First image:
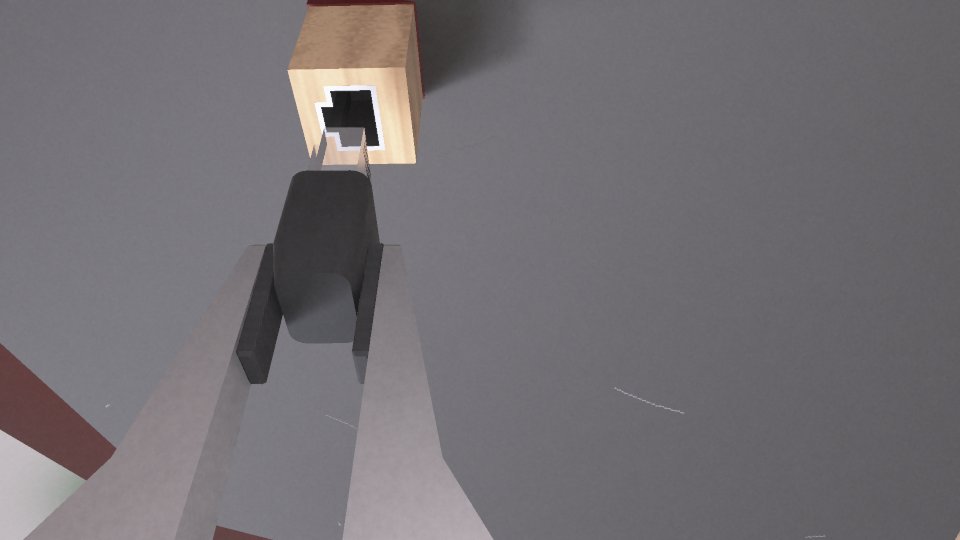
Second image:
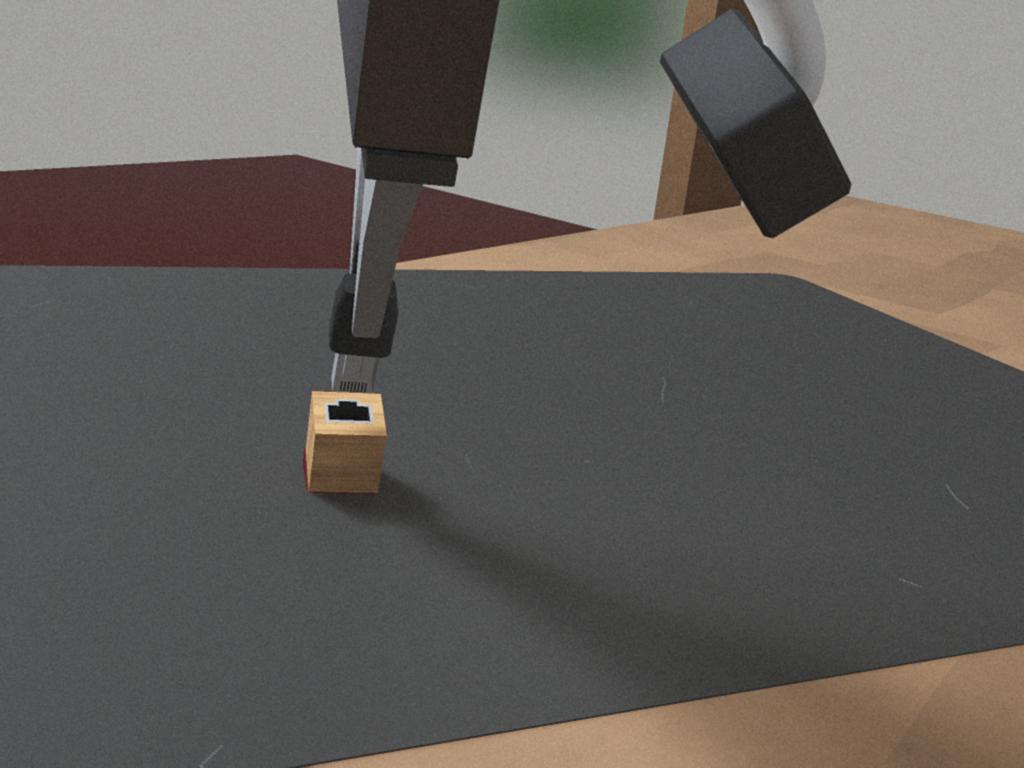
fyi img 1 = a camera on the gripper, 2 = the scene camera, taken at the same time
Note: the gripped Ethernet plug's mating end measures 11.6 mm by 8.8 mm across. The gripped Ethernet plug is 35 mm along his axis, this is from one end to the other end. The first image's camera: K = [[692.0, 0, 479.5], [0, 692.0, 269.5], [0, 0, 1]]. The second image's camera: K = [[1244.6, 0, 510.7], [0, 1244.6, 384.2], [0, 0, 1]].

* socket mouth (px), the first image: (355, 119)
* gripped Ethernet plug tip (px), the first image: (349, 155)
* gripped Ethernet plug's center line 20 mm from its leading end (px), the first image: (333, 234)
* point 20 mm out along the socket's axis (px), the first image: (340, 193)
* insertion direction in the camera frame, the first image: [0.00, -0.74, 0.67]
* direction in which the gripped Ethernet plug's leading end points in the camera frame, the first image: [-0.02, -0.71, 0.70]
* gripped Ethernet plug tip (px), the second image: (351, 386)
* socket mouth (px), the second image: (348, 413)
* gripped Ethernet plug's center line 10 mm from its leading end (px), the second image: (356, 358)
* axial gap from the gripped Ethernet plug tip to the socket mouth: 0.0101 m
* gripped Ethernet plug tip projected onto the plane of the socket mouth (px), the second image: (348, 413)
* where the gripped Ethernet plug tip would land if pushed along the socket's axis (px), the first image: (356, 120)
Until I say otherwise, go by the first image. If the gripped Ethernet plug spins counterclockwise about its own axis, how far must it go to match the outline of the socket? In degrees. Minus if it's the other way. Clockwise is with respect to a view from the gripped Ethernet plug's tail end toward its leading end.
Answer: 1
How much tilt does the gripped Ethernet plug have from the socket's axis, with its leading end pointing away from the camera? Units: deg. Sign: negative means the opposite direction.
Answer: 2
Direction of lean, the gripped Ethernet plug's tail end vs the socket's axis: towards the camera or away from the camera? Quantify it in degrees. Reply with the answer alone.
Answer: 2 deg towards
